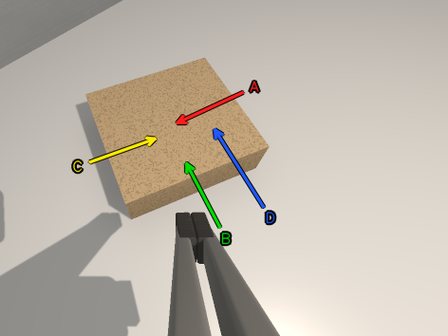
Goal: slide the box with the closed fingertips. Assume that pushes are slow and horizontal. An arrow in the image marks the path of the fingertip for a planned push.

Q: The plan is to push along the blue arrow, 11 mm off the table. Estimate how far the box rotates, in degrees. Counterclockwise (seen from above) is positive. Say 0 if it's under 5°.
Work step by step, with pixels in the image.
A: The push goes from [263, 206] to [215, 130].
In the image, it goes mostly up.
The center of mass is at [171, 131]. Projected to the push's height, it's at [171, 136].
The push's line passes right of the center of mass.
Pushing up, right of the center of mass, turns it counterclockwise.
Answer: 24
